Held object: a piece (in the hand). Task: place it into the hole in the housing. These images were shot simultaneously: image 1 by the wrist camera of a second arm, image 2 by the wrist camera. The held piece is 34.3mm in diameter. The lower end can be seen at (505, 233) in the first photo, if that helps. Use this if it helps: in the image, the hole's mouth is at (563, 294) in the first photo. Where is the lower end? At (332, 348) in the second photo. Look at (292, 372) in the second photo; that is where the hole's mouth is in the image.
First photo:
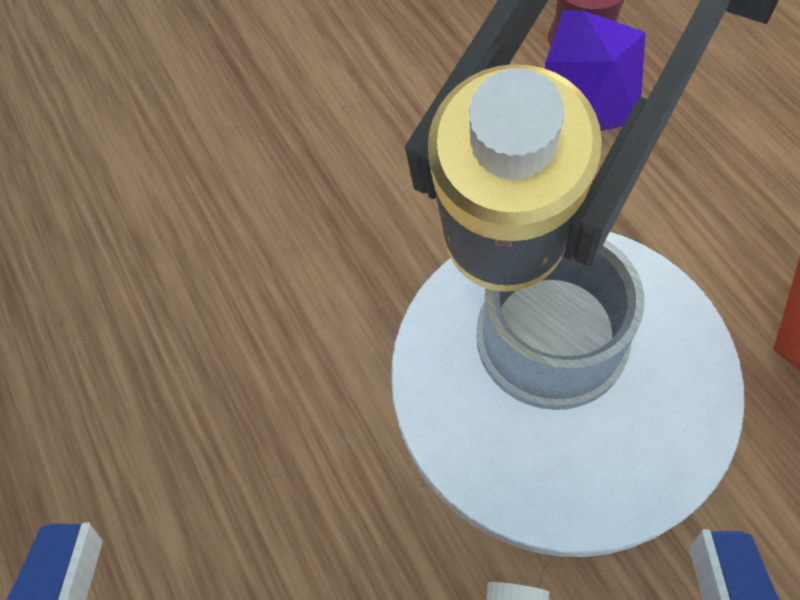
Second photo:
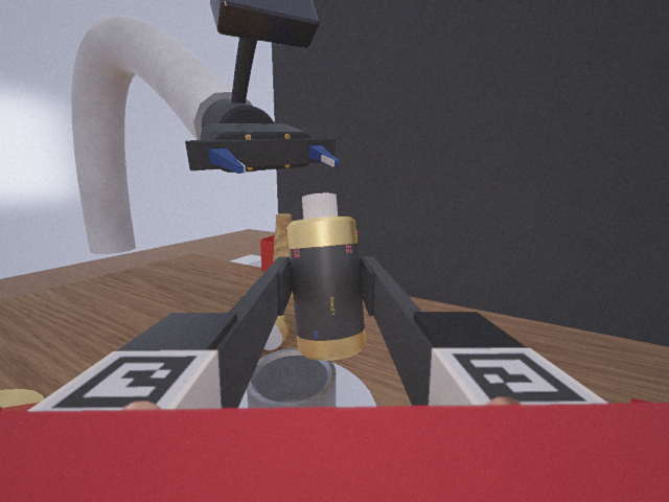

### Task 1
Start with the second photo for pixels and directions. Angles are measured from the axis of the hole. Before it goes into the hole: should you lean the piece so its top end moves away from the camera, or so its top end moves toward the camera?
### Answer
toward

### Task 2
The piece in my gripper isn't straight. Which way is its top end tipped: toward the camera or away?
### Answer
Away from the camera.

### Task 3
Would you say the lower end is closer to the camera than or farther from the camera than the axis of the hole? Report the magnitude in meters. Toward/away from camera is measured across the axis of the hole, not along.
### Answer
0.0031 m closer

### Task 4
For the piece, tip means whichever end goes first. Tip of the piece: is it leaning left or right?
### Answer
Right.

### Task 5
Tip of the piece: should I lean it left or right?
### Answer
Left.

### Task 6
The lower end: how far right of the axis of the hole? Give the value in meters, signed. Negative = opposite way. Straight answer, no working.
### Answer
+0.0208
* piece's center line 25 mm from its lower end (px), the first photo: (507, 205)
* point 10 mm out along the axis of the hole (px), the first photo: (568, 278)
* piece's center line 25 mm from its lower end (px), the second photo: (328, 299)
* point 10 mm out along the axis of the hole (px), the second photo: (291, 355)
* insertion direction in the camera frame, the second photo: [-0.01, 0.97, 0.24]
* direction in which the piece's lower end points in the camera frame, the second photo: [0.09, 1.00, 0.01]
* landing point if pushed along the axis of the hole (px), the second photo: (332, 374)
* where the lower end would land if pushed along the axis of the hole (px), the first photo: (502, 259)
